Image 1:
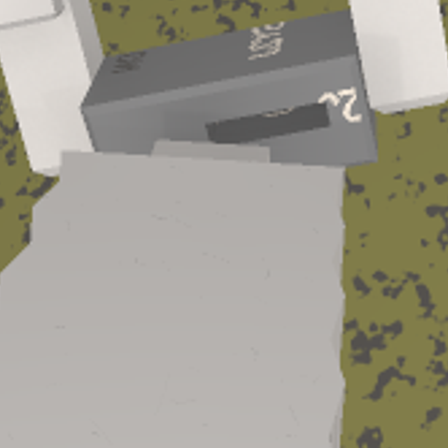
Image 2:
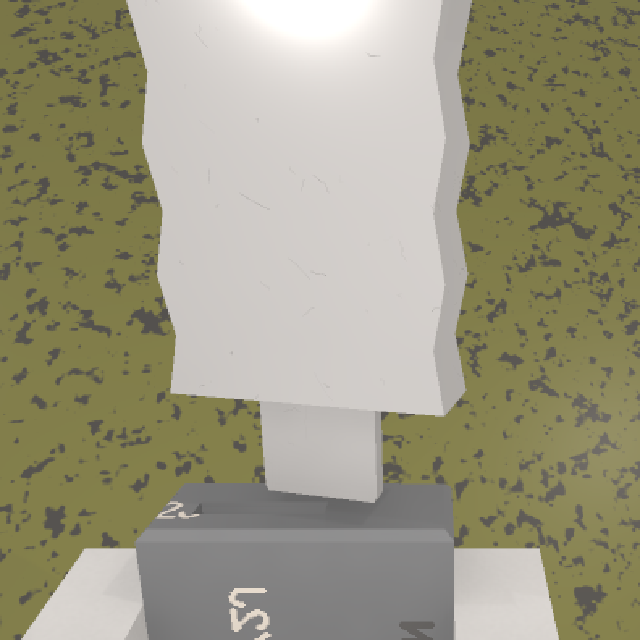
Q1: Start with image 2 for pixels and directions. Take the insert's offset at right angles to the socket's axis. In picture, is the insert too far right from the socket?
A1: Yes

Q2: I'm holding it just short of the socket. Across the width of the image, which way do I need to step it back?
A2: To the left.

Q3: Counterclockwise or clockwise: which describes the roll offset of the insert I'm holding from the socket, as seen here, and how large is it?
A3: Clockwise, 15°.

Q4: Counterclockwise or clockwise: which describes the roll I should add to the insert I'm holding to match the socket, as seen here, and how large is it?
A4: Counterclockwise, 15°.

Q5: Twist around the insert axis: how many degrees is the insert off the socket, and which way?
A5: 15°, clockwise
